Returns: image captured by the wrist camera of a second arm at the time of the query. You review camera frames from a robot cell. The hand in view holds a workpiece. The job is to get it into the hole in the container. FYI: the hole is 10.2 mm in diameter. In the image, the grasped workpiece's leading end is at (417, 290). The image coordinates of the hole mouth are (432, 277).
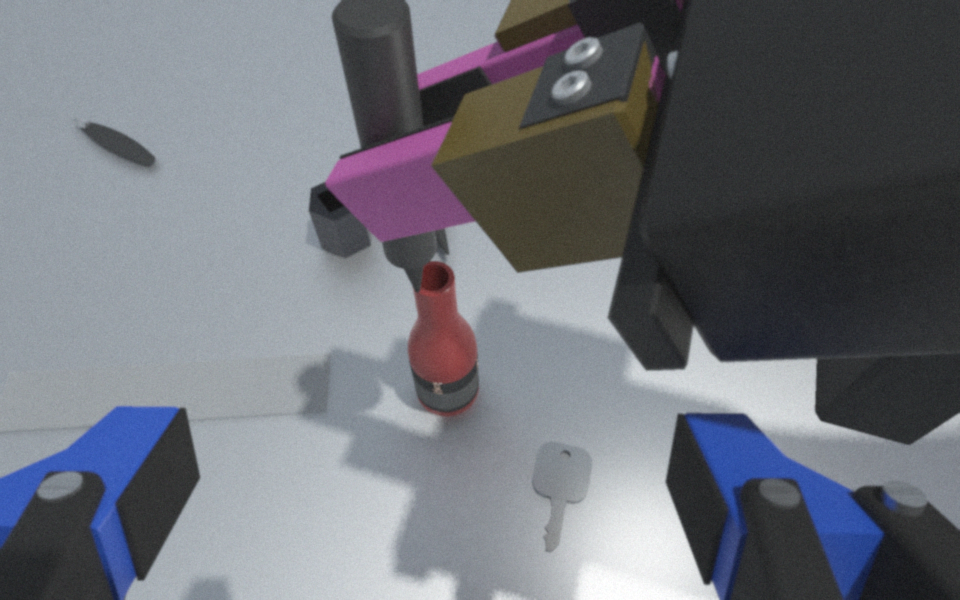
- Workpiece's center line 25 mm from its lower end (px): (408, 236)
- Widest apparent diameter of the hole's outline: 32 px
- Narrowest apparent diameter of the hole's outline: 26 px
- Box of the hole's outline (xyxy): [416, 264, 449, 290]
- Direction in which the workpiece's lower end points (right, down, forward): [0.02, 0.55, 0.84]
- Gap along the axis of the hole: 10 mm
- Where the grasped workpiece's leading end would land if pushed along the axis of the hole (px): (420, 309)
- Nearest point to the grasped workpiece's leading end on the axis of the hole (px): (430, 257)

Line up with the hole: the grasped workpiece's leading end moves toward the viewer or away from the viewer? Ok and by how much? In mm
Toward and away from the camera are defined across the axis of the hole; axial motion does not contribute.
Away, 11 mm

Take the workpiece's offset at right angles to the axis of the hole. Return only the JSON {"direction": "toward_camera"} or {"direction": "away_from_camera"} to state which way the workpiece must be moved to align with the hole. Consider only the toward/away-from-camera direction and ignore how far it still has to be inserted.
{"direction": "away_from_camera"}
